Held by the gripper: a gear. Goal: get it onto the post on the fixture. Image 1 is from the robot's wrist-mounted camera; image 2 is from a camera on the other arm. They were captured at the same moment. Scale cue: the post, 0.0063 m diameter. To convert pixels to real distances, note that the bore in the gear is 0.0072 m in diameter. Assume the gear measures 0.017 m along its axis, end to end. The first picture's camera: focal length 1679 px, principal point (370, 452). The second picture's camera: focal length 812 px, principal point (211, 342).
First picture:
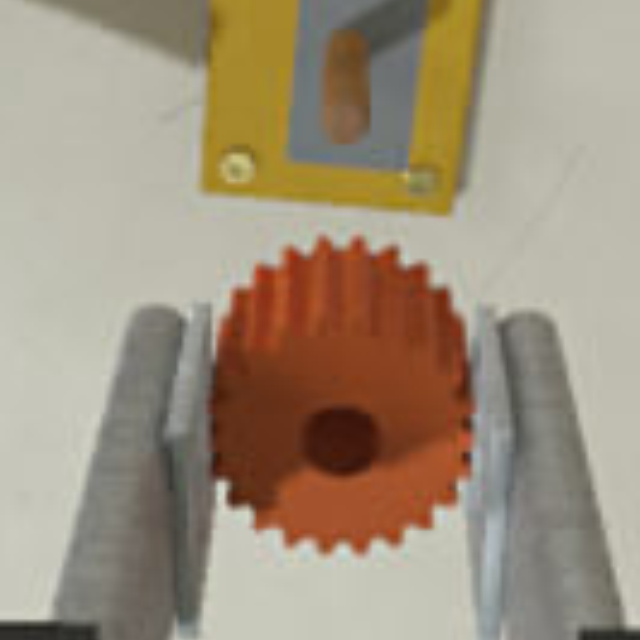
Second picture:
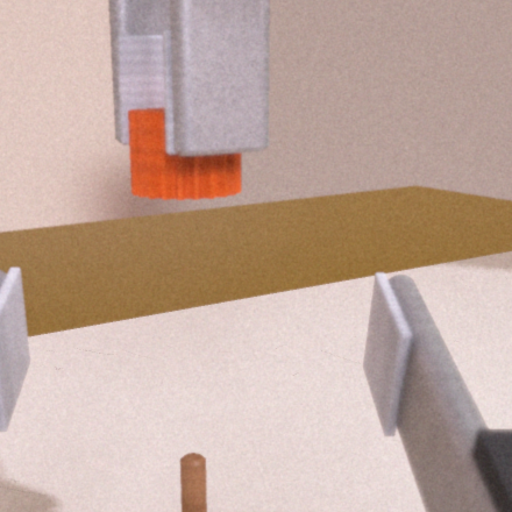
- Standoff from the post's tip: 63.5 mm
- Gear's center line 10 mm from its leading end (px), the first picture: (342, 402)
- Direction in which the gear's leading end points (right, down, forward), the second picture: [0.01, 0.95, 0.32]
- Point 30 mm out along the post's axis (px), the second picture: (190, 339)
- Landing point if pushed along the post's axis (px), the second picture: (192, 457)
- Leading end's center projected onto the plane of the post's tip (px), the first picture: (345, 122)
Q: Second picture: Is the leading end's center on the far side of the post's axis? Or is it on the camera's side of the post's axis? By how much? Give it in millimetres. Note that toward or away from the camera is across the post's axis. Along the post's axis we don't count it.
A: 0.0 mm
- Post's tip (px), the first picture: (345, 122)
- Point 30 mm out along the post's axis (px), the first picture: (344, 214)
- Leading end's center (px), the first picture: (342, 351)
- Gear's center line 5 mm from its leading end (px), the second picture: (186, 168)
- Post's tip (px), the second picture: (192, 457)
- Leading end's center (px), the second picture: (186, 191)
